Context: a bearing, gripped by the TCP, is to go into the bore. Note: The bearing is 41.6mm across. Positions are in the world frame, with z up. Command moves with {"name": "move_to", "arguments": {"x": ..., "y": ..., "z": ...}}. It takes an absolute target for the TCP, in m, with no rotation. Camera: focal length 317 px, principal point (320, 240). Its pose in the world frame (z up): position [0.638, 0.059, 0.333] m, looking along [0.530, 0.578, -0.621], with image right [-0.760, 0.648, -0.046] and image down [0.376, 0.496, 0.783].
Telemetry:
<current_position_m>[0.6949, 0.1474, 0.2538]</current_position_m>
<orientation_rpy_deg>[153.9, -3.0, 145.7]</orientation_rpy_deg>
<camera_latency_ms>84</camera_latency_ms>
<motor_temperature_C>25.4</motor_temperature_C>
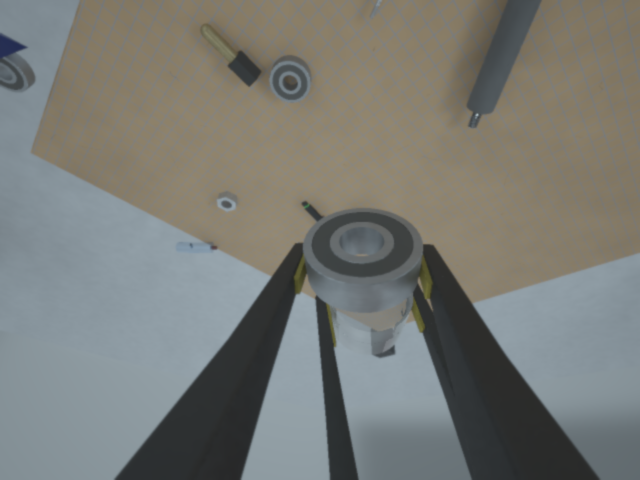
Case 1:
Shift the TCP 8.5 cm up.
{"name": "move_to", "arguments": {"x": 0.6949, "y": 0.1474, "z": 0.3388}}

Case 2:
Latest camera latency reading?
84 ms

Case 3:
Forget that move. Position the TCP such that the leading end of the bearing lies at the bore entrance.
{"name": "move_to", "arguments": {"x": 0.7185, "y": 0.1906, "z": 0.2366}}
